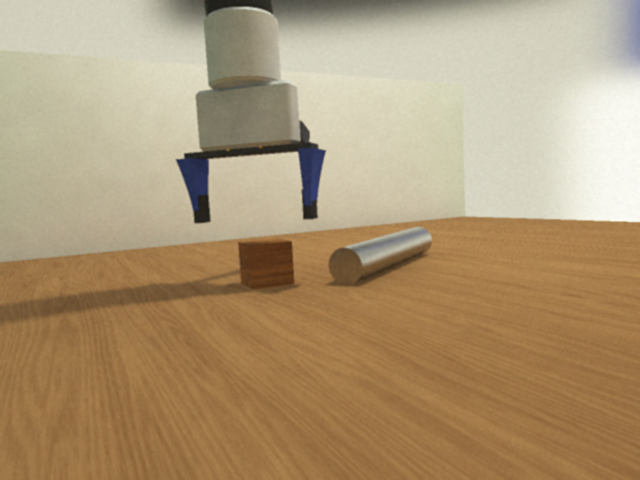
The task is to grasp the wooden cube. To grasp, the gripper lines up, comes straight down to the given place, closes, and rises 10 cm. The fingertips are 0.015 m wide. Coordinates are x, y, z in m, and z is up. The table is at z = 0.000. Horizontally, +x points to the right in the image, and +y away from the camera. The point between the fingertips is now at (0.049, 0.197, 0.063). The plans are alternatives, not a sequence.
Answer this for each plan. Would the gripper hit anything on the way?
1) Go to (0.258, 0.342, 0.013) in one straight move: No
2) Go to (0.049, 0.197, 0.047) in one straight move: No
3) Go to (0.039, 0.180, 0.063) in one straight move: No
